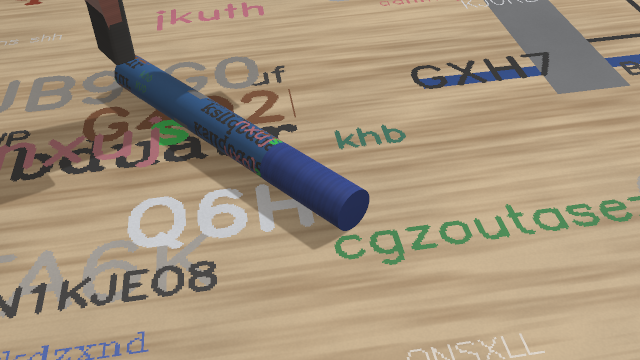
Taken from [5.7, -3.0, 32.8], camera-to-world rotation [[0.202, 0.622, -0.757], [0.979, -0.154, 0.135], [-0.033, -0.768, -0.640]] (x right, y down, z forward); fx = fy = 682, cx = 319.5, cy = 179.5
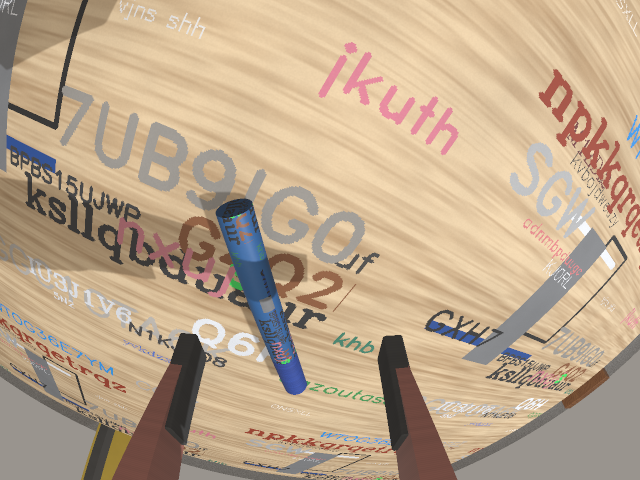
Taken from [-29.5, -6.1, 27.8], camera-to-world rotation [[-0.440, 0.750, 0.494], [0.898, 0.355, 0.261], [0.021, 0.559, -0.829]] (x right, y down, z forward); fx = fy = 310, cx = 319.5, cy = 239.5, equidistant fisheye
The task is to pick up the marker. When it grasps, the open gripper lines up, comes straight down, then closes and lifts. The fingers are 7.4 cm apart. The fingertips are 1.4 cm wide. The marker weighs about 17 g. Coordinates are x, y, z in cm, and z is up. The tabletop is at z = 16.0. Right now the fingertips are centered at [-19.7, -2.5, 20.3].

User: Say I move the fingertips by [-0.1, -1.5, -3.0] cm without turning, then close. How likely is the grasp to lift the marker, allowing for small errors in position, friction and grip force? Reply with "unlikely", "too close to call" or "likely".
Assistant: unlikely

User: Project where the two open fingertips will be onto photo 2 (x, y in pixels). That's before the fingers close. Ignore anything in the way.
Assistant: [190, 285] and [343, 287]

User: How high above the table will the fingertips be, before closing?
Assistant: 1.3 cm
